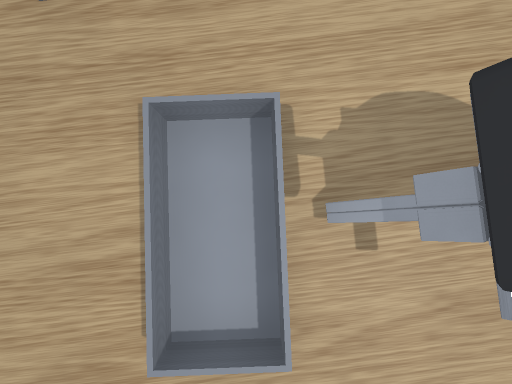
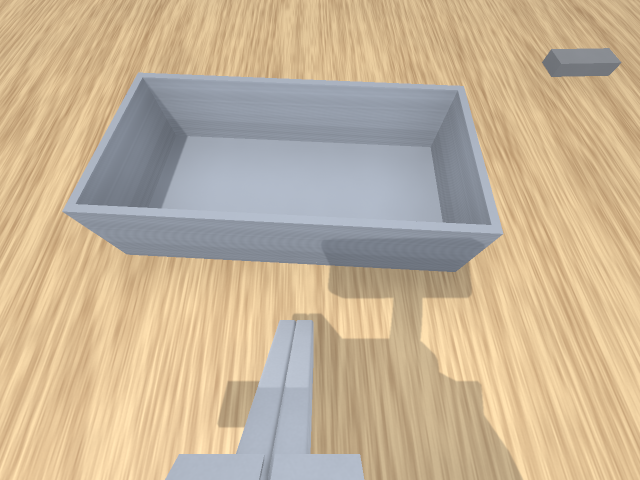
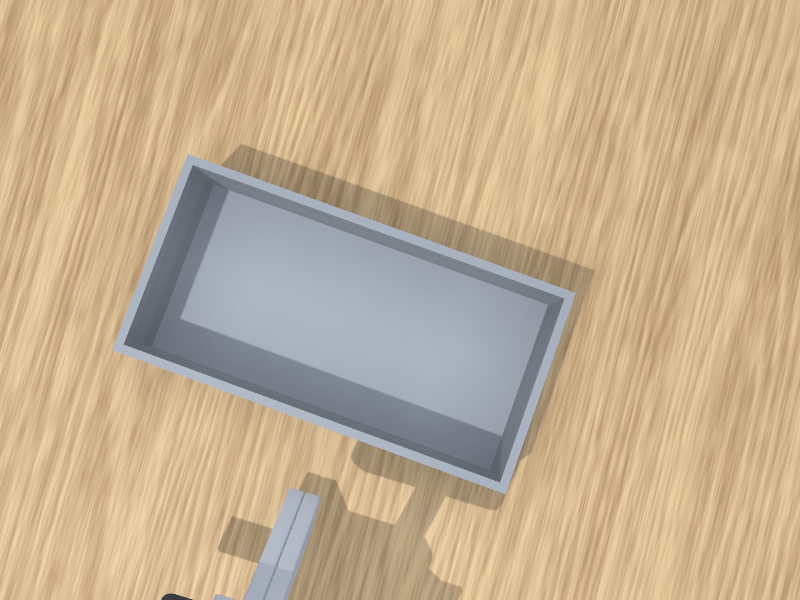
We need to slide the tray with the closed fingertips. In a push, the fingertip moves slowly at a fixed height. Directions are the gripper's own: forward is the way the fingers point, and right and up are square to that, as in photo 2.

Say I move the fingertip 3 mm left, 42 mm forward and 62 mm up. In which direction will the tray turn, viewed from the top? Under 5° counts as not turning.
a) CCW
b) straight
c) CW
b
